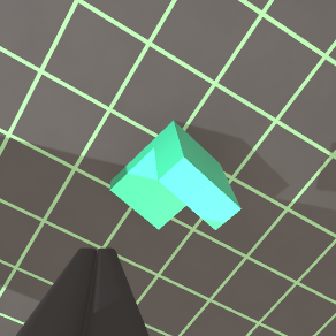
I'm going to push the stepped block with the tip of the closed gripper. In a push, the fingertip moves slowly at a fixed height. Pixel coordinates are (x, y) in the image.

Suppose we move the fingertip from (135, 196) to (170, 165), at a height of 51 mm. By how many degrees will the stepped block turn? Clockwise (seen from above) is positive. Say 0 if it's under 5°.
29
